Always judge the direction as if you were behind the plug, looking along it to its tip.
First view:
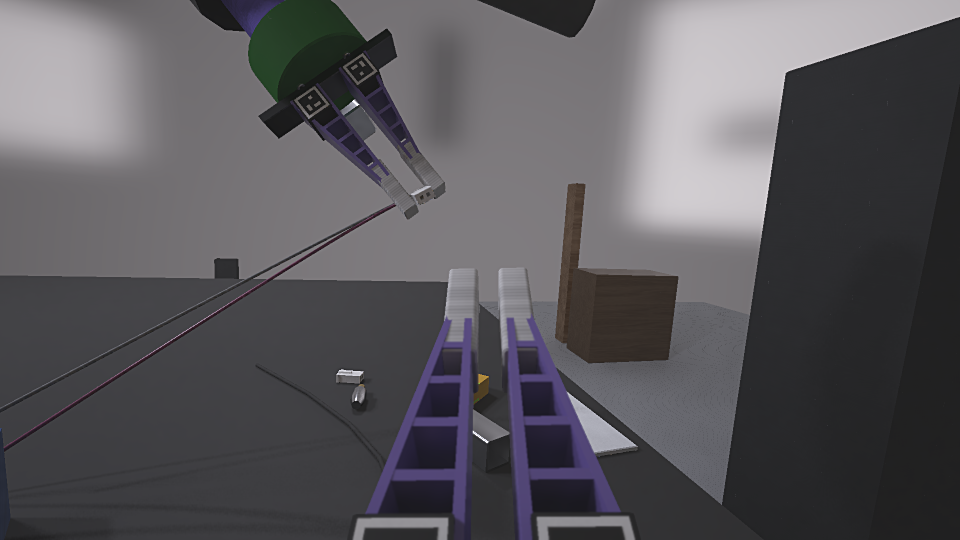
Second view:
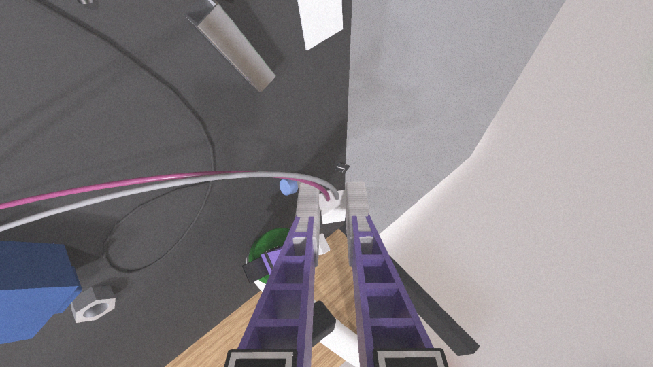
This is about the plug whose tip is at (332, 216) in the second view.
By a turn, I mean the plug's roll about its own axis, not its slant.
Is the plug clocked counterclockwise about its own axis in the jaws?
yes
